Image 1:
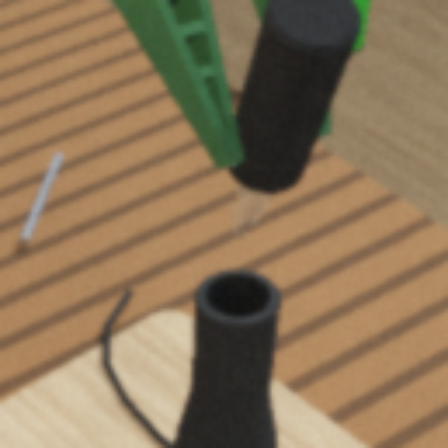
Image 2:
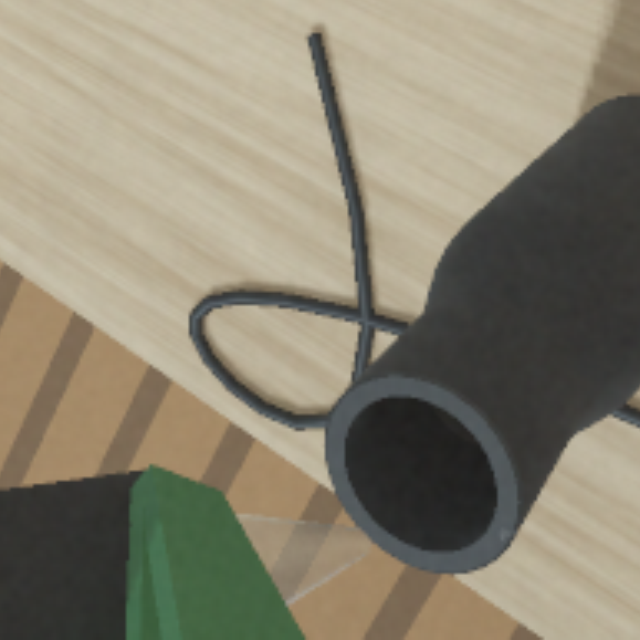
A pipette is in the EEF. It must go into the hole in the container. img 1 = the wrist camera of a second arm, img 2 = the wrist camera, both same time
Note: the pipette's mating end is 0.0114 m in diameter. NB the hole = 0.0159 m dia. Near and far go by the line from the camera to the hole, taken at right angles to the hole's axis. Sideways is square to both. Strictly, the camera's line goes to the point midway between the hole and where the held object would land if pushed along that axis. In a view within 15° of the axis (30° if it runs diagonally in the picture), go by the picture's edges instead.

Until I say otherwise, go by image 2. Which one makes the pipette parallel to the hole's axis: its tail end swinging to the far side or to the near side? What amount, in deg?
Far side, 4°
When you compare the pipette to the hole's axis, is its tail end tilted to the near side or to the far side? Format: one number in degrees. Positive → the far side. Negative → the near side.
-4
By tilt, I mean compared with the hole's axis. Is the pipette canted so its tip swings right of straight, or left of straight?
Right
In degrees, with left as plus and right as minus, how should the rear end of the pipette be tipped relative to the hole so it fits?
-19°
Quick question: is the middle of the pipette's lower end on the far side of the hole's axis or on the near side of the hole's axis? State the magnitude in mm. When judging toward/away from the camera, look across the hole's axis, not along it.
Near side, 1.2 mm
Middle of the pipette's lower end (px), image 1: [239, 236]
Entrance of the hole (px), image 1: [237, 295]
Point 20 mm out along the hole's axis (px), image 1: [243, 226]
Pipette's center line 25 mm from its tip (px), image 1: [262, 166]
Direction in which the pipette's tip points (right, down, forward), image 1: [-0.07, 0.37, 0.93]
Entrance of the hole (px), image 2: [418, 473]
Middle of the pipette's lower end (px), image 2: [360, 541]
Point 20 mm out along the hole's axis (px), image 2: [349, 563]
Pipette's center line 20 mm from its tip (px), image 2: [222, 572]
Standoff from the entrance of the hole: 18.0 mm
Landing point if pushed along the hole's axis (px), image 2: [421, 462]
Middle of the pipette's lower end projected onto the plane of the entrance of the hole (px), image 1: [234, 298]
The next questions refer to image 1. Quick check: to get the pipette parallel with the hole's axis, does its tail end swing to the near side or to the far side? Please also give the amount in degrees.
Far side, 18°
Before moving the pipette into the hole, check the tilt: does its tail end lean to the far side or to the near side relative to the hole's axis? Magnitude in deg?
Near side, 18°
